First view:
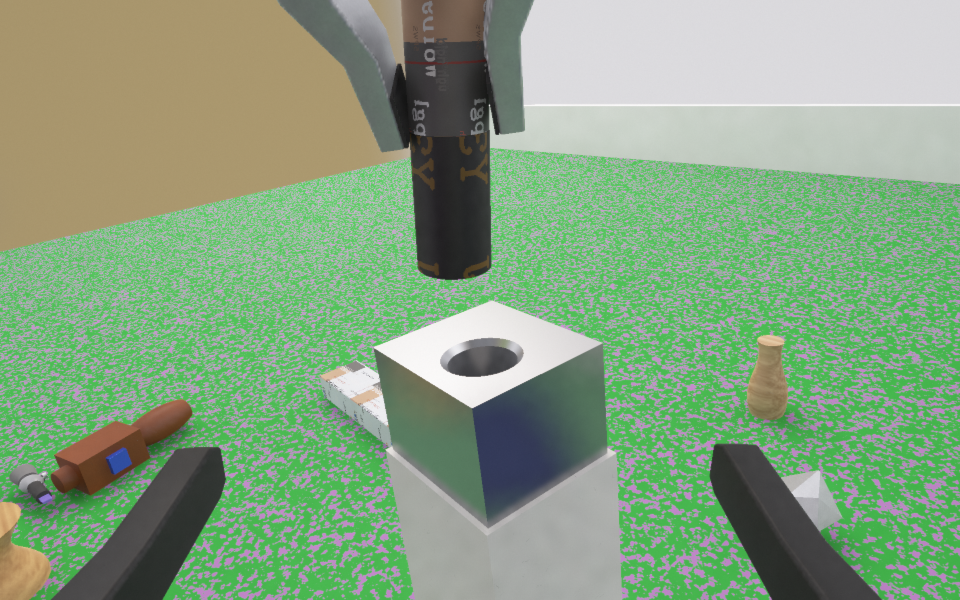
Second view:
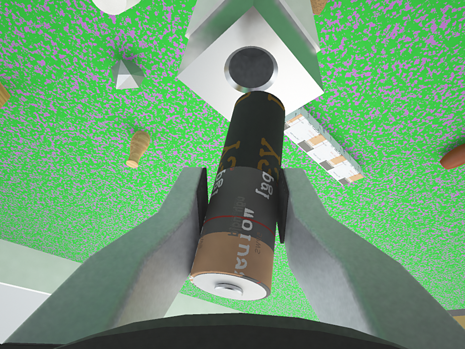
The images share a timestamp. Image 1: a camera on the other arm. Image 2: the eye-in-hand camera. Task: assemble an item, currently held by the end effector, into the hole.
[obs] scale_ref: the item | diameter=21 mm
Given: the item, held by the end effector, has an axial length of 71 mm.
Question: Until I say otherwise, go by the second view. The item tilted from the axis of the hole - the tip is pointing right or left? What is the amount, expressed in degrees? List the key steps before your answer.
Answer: Tip at (259, 112)
50 mm back along its center line: (241, 219)
If it were straight, that would be at (256, 223)
The difference has a component of 15.8 px left
At about 3.35 px/mm, that's 15.8 / 3.35 = 4.7 mm
Its back end leans asin(4.7 / 50) = 5° that way, so its tip points right
Answer: 5° right
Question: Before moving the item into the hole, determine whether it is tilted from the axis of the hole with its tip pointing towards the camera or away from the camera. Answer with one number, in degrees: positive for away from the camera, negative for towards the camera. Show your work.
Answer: If it were straight, the item would be seen about 41° from end-on
It's seen about 39° from end-on
Its back end leans 41 - 39 = 2° towards the camera, so its tip points away from the camera
Answer: 2
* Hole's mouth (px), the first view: (481, 356)
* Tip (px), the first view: (454, 266)
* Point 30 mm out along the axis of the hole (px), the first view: (470, 262)
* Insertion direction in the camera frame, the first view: [0.11, 0.92, 0.37]
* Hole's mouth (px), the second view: (250, 71)
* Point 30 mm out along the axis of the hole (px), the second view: (248, 114)
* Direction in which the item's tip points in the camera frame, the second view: [0.17, -0.77, 0.62]
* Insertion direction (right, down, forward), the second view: [0.07, -0.79, 0.61]
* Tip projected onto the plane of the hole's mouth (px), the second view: (260, 70)
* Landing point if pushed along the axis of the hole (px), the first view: (466, 358)
